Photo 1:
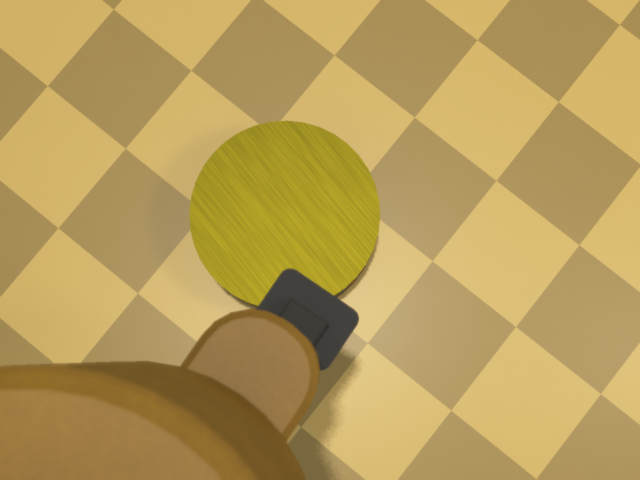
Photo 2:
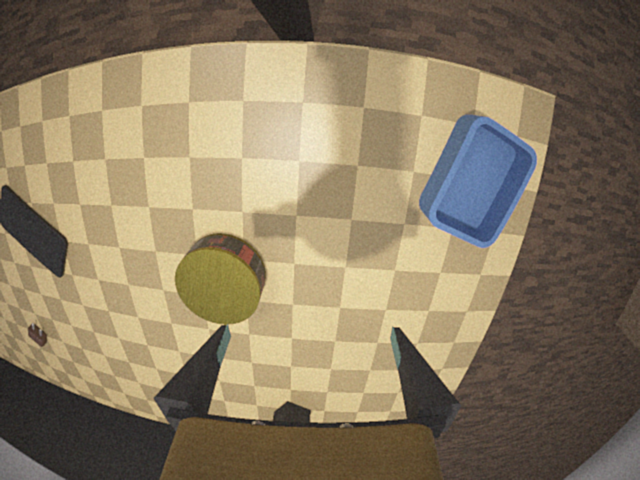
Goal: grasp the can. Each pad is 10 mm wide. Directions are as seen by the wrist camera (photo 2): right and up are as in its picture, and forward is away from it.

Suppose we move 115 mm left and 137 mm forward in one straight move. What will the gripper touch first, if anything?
The can
